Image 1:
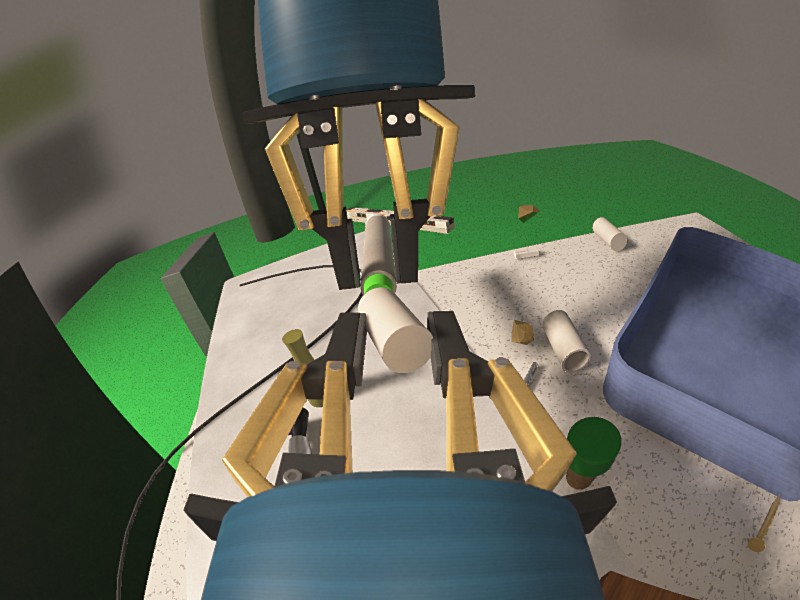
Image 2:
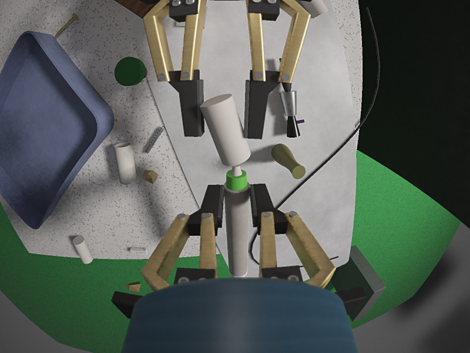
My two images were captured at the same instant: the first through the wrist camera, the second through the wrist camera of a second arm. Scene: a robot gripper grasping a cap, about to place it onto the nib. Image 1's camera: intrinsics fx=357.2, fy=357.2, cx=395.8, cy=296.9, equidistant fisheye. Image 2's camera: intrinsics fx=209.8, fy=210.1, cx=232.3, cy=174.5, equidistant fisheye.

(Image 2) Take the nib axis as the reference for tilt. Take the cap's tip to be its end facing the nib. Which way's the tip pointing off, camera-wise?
Away from the camera.
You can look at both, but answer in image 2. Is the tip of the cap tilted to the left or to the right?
The tip is tilted to the right.
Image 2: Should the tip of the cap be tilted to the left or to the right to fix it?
The tip should be tilted to the left.
